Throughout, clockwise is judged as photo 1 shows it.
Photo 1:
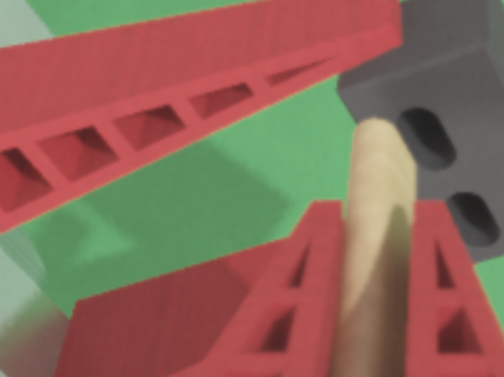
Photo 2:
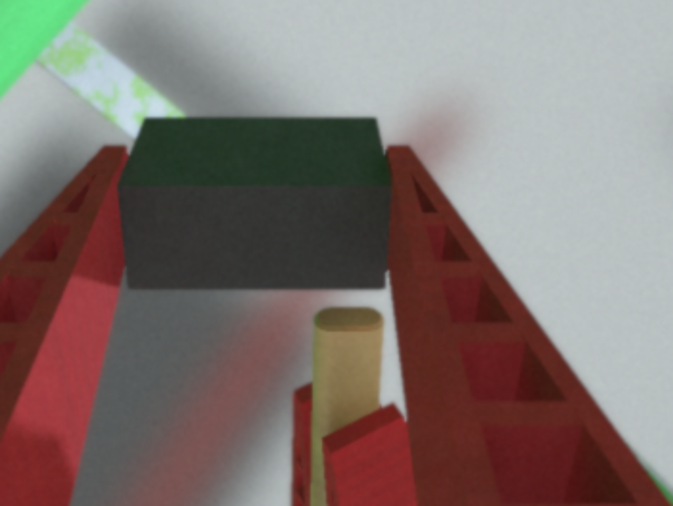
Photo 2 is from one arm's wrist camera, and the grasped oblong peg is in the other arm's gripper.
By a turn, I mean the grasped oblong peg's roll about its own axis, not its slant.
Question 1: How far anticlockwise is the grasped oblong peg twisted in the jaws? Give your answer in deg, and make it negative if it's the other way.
23

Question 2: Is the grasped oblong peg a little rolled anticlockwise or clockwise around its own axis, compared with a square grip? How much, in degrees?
23 degrees anticlockwise
